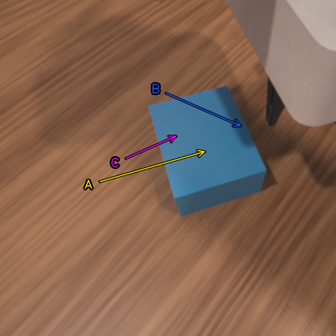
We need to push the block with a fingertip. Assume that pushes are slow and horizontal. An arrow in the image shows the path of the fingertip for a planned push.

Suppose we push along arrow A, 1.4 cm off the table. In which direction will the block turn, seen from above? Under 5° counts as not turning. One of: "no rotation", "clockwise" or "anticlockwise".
no rotation
